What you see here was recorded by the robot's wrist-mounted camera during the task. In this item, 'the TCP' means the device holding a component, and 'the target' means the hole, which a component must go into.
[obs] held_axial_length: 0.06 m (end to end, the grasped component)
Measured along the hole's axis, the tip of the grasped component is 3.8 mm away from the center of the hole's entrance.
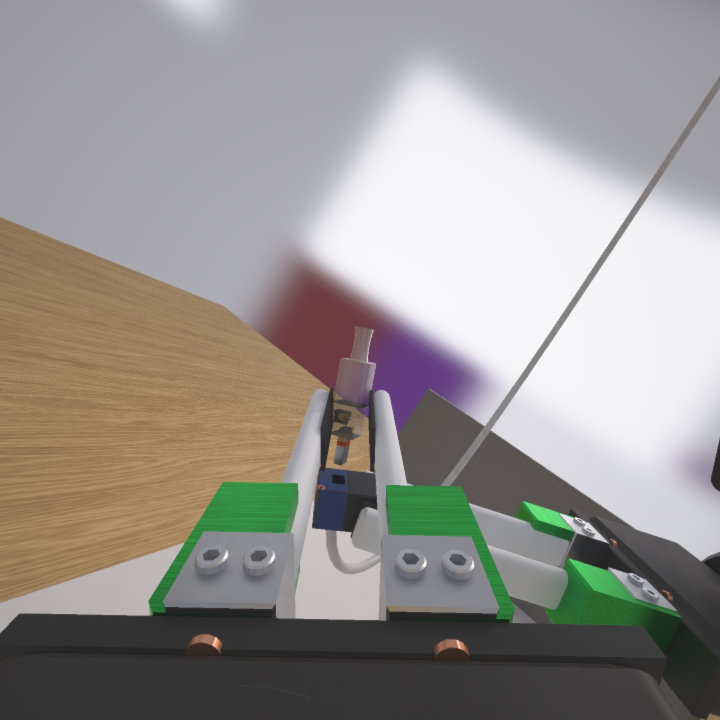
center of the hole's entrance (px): (338, 479)
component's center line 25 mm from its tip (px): (350, 406)
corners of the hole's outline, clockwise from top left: (332, 474), (343, 475), (344, 484), (332, 482)
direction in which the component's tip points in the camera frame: [-0.18, 0.98, 0.05]
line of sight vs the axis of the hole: 64°
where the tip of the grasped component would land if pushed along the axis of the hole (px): (338, 470)

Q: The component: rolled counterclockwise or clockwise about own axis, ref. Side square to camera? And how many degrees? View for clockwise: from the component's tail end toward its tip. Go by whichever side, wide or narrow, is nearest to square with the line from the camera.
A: Can't tell exactly from this view: probably between 29° clockwise and 2° counterclockwise. I'd look again from closer, or from another side.

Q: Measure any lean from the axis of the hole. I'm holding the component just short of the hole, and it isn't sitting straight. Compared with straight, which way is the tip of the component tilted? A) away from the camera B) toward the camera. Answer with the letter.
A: B

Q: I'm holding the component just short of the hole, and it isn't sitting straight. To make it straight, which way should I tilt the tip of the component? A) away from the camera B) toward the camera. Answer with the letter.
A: A

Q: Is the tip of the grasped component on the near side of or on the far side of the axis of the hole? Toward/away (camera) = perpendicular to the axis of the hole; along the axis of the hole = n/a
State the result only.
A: far side

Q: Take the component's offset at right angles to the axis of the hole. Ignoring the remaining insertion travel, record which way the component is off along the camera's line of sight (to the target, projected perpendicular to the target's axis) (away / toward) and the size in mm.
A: Away, 8.0 mm

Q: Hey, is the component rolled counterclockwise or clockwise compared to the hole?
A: clockwise

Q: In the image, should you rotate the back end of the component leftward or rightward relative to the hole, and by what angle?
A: Leftward, 2°

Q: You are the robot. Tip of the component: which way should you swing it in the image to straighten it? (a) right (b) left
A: a

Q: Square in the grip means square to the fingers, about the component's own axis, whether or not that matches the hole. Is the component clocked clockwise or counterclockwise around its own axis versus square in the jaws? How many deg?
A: Hard to tell from this view: somewhere between 39° clockwise and 8° clockwise. I'd look again from closer, or from another side.
